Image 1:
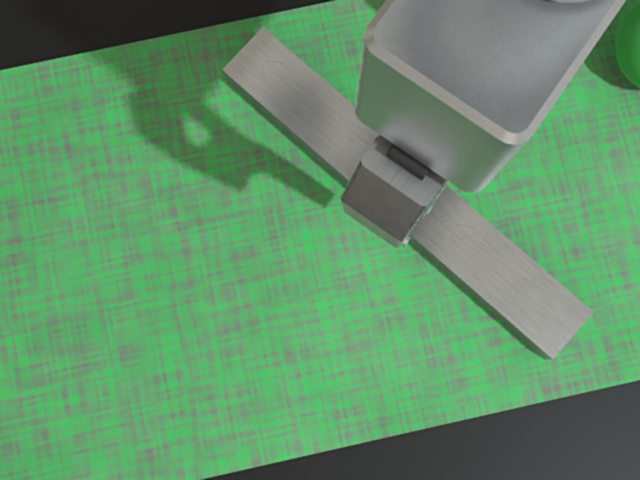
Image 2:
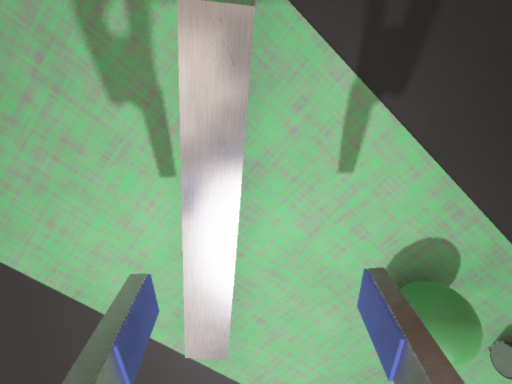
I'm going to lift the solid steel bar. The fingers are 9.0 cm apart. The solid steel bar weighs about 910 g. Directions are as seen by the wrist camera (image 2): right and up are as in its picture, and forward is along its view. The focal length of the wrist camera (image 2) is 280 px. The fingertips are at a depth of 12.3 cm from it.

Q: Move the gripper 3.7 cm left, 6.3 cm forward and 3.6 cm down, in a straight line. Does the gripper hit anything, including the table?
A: No
